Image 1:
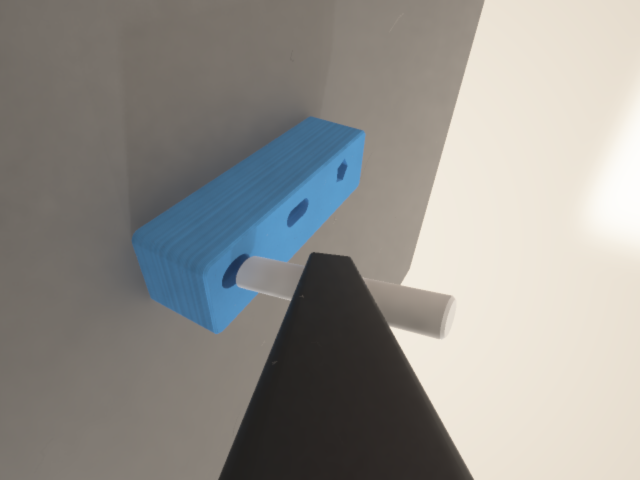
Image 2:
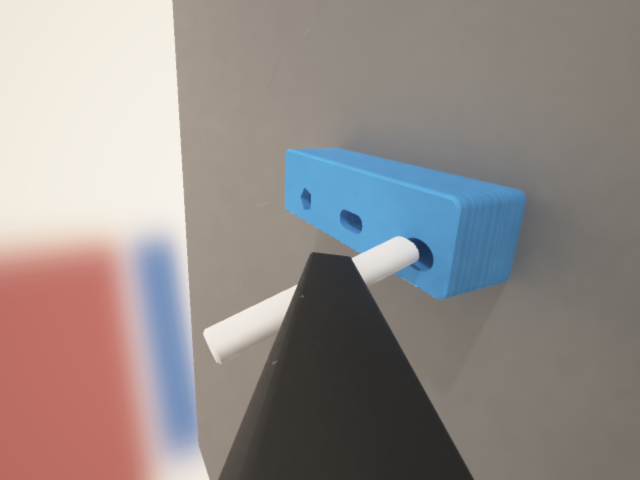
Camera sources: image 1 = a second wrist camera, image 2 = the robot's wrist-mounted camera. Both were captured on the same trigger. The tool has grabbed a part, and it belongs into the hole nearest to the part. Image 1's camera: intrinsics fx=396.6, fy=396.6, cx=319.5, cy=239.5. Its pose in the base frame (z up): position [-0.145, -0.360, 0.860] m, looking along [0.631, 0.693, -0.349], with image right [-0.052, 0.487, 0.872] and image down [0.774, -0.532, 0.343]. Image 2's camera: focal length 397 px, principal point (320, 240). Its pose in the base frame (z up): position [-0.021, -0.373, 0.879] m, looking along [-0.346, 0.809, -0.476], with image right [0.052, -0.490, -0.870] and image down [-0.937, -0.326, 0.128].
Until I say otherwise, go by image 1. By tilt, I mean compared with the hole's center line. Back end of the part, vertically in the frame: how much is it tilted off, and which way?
9°, up

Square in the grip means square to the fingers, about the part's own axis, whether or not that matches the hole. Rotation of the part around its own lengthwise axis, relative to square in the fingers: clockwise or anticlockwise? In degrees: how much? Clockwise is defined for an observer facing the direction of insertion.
anticlockwise, 17°

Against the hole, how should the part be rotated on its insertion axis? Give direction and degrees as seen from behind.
Clockwise 5°

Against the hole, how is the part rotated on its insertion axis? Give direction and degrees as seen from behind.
Anticlockwise 5°

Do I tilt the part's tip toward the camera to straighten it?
Yes.

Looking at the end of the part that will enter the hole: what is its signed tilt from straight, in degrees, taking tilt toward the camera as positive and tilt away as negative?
-13°

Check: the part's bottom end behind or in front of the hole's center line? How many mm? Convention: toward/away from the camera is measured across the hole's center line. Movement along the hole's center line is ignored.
behind, 2.5 mm

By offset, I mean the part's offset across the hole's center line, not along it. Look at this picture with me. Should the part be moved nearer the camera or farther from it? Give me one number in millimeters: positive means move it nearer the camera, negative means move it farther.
+2.5 mm
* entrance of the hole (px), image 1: (236, 270)
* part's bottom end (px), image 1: (246, 271)
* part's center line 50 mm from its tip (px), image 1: (407, 308)
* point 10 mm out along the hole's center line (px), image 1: (264, 283)
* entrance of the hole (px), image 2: (417, 254)
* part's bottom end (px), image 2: (407, 248)
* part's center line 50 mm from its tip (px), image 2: (249, 327)
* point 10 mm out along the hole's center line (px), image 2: (389, 259)
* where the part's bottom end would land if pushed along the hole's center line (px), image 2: (411, 247)
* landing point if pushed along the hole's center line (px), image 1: (242, 269)

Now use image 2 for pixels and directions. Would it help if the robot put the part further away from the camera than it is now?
No

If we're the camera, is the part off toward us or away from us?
away from us

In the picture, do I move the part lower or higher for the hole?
Move it lower in the picture.

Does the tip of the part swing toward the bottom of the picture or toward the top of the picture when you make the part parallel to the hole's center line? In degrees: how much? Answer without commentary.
down, 14°
